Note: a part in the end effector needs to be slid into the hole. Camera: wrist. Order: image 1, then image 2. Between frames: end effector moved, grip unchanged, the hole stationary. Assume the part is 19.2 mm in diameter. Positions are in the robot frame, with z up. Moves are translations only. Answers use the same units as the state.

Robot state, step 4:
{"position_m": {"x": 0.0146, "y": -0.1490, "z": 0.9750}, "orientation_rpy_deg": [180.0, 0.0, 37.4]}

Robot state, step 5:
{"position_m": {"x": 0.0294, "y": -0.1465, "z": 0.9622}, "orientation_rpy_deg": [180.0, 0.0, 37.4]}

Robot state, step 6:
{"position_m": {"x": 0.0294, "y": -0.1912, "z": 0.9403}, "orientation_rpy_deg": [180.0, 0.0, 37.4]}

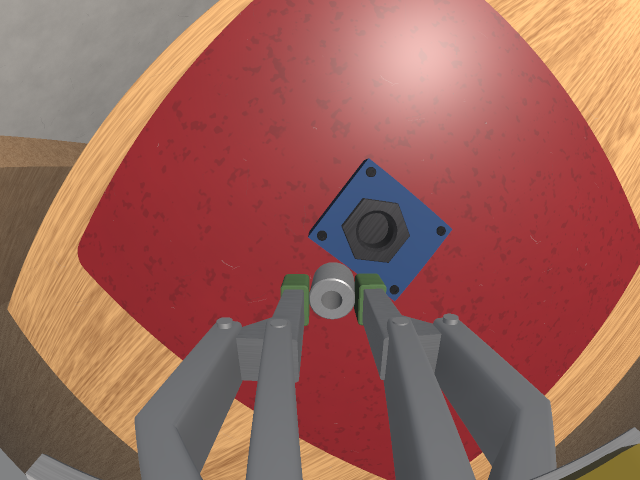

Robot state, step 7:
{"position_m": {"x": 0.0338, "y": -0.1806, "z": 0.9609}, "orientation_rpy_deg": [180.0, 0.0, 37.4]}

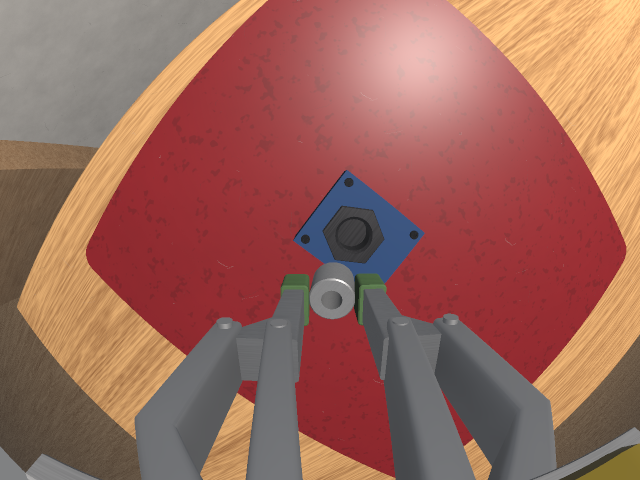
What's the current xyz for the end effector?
{"x": 0.0338, "y": -0.1806, "z": 0.9609}
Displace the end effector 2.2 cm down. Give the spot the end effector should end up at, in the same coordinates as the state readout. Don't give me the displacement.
{"x": 0.0338, "y": -0.1806, "z": 0.9389}
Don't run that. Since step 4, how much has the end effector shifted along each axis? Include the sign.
{"x": 0.0192, "y": -0.0316, "z": -0.0141}
